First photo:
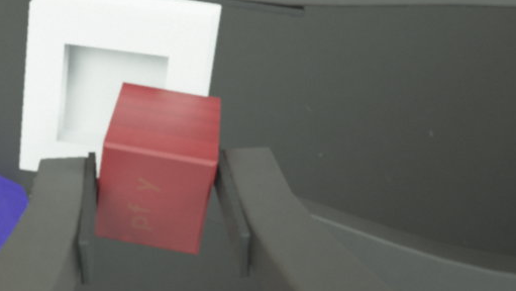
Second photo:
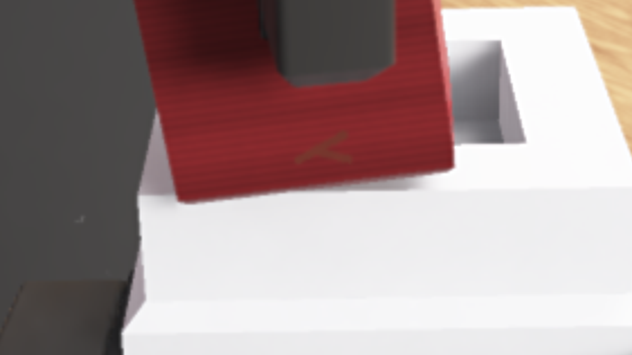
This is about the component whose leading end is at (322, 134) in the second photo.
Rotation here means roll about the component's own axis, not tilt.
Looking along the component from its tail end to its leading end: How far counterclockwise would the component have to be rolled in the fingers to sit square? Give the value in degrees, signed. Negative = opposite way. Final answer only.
10
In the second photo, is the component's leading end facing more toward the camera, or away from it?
away
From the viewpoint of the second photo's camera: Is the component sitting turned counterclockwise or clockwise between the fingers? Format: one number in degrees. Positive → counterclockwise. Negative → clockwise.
-10
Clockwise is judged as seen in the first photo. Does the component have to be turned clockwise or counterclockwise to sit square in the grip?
counterclockwise
